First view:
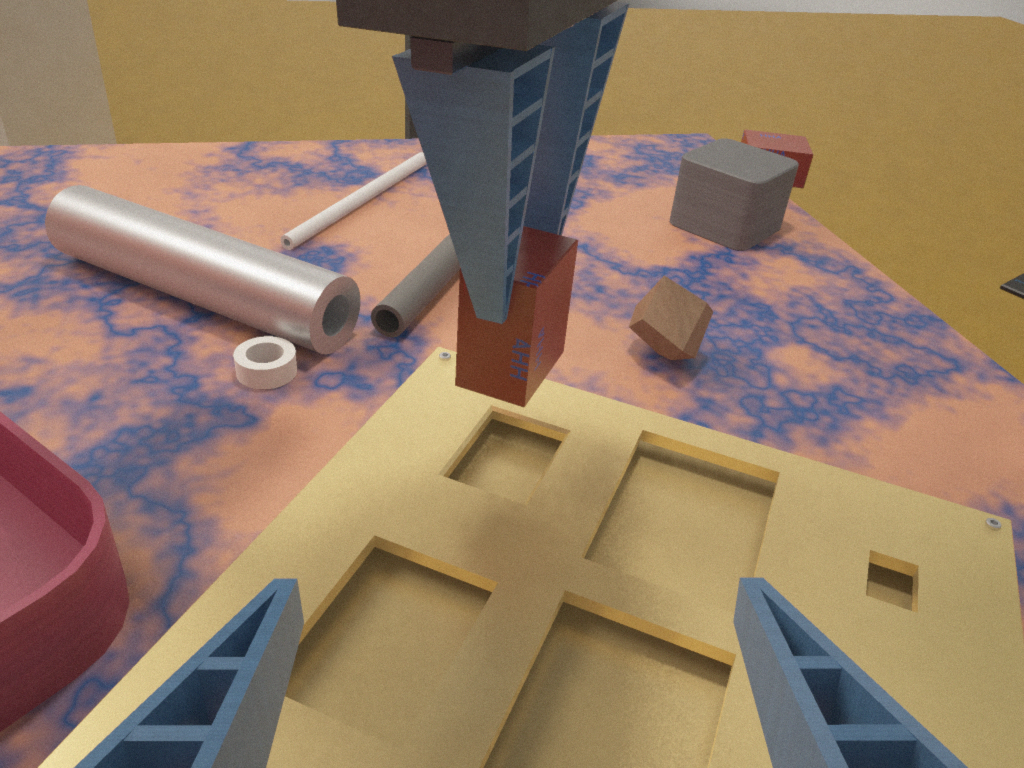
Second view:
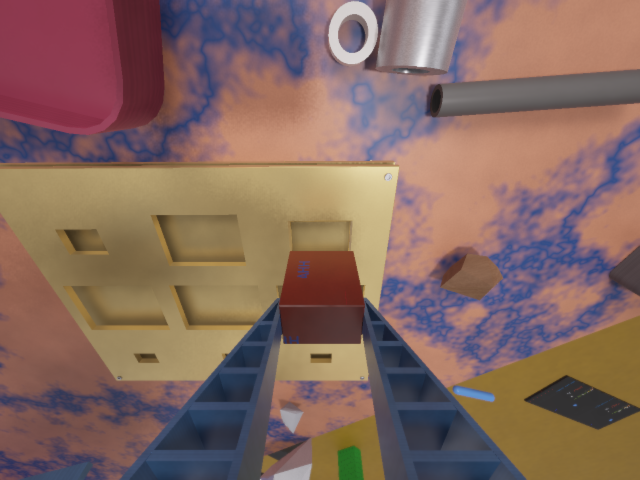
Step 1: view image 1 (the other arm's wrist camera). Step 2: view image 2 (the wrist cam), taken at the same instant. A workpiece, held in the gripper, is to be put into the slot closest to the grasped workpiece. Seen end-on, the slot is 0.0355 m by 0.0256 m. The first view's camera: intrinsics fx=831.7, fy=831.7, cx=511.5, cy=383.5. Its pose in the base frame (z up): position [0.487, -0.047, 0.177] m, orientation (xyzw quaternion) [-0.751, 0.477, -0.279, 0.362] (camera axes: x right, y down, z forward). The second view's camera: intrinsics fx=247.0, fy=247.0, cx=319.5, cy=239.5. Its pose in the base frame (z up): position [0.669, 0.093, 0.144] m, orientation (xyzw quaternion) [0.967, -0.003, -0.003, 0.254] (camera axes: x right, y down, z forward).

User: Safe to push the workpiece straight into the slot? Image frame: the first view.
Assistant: Yes. It's lined up and straight, so push it straight in.
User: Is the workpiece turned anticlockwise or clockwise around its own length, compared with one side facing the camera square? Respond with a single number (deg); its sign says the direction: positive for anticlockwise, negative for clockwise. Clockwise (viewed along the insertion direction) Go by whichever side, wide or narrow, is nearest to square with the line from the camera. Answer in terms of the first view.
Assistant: -20
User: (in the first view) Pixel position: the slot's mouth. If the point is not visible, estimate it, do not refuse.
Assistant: [507, 451]
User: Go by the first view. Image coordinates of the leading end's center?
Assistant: [511, 369]
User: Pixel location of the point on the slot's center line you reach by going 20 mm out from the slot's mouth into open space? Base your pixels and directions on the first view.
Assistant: [512, 398]
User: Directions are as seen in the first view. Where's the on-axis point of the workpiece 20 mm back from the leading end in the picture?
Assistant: [516, 308]
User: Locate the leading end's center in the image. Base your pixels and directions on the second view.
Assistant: [321, 267]
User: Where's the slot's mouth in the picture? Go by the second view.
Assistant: [320, 241]
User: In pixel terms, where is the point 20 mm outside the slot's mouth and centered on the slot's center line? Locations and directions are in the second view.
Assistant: [320, 259]
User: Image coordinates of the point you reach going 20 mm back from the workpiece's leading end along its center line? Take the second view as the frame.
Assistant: [321, 295]
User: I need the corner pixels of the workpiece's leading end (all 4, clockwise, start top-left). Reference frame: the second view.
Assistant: [290, 251], [352, 251], [350, 283], [293, 283]
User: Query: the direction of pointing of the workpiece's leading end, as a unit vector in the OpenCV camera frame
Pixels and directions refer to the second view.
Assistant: [0.00, -0.49, 0.87]
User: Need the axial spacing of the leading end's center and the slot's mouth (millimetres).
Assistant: 29.3
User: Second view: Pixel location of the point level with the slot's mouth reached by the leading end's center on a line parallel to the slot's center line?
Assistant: [321, 239]
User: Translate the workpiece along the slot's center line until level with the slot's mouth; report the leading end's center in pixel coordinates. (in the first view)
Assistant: [504, 448]
